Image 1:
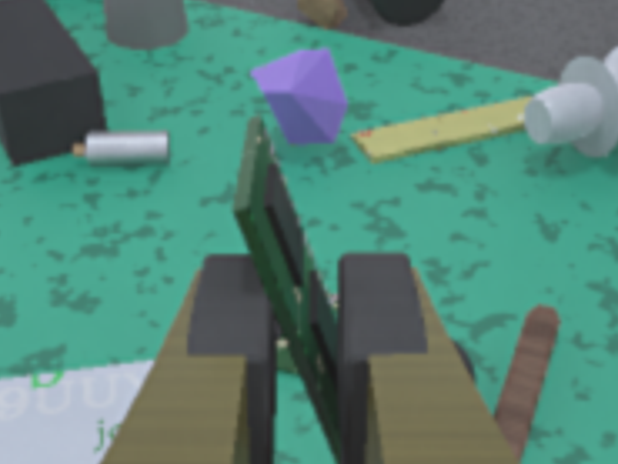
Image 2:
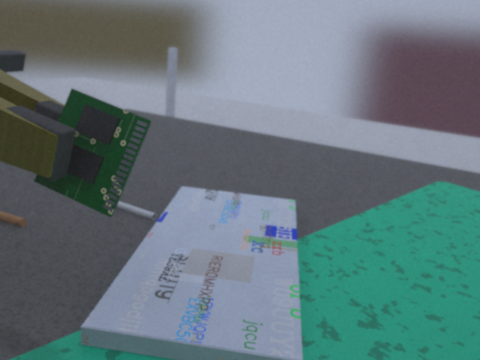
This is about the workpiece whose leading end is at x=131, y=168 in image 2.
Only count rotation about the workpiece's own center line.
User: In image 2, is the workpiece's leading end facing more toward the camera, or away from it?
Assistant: Toward

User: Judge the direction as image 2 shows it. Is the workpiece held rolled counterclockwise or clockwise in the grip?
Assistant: Clockwise

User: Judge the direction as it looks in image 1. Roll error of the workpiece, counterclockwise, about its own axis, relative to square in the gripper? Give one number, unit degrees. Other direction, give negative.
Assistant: 18.8

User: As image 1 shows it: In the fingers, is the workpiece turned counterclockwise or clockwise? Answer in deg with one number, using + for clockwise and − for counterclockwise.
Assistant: -18.8

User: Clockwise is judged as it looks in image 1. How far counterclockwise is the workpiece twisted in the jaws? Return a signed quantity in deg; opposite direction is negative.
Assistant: 18.8
